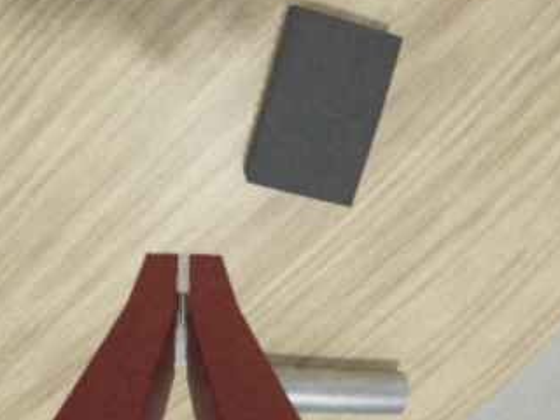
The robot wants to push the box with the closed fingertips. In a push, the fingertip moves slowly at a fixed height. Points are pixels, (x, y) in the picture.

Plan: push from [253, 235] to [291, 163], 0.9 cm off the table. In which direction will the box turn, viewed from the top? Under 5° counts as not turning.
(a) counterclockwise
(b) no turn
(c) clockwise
b
